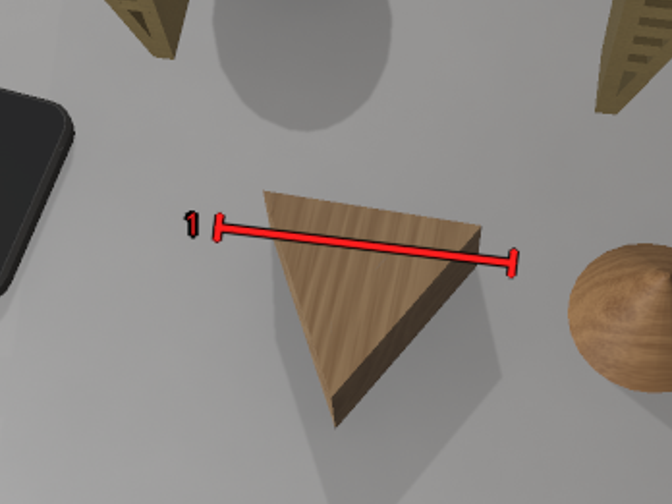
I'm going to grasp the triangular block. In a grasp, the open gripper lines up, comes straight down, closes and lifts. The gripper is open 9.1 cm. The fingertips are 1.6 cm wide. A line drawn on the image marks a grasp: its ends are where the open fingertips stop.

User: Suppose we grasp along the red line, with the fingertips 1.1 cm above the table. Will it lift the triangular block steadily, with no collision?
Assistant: Yes
